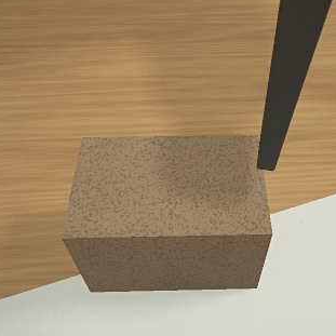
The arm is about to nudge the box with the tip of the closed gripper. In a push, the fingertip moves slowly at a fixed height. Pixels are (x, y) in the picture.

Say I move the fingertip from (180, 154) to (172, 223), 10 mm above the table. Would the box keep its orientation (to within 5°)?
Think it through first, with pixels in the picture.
In the picture, it goes mostly down.
The center of mass is at (172, 215). Projected to the push's height, it's at (173, 233).
The push's line passes through the center of mass.
Pushing down, through the center of mass, slides it with almost no turn.
Answer: Yes
